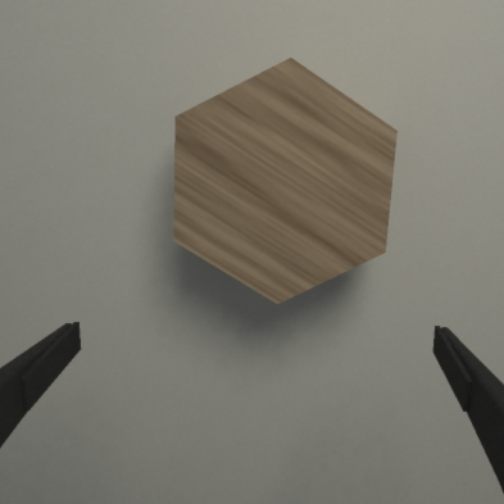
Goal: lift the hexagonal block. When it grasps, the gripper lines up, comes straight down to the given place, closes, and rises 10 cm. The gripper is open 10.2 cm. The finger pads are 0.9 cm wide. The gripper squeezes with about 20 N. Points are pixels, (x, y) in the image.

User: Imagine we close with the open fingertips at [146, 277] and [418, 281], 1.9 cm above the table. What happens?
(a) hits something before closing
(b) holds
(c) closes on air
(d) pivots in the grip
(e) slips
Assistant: e
